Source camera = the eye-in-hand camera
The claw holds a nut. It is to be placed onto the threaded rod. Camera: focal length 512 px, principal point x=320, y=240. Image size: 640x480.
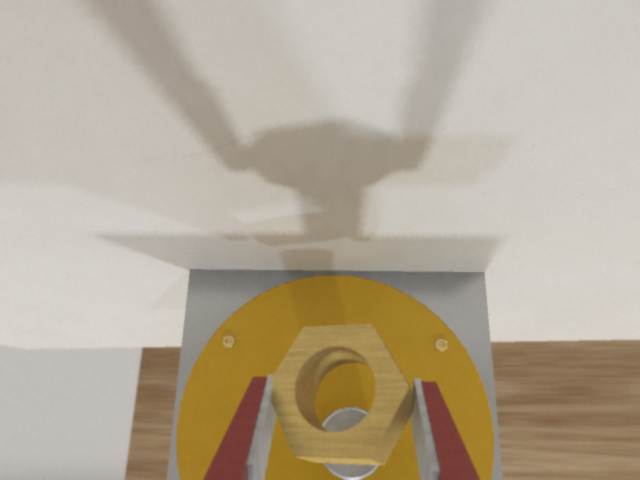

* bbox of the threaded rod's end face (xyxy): [319, 409, 383, 477]
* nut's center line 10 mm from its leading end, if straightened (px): x=352, y=399

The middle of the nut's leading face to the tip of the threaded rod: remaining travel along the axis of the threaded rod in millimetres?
Hard to tell when looking along the axis: roughly 0 to 13 mm. A look from the side would help.
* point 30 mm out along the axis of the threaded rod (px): x=353, y=449
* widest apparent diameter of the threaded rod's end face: 68 px
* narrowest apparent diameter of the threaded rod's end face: 63 px
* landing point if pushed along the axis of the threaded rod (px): x=350, y=401
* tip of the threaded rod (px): x=351, y=443

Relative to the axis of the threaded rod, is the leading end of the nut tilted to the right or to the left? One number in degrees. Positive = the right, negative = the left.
+15

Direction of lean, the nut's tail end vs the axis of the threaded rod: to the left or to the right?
left
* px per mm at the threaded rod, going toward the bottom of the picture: 3.8

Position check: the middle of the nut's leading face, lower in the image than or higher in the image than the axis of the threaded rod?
higher

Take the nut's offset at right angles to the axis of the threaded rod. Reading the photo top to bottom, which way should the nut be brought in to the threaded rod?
Toward the bottom

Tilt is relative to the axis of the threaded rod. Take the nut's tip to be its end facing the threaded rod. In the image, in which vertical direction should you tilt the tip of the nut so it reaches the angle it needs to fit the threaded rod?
Up

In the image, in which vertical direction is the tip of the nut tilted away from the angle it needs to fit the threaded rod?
Down
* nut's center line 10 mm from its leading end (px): x=341, y=393
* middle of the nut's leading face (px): x=351, y=400
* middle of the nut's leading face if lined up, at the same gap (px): x=352, y=444
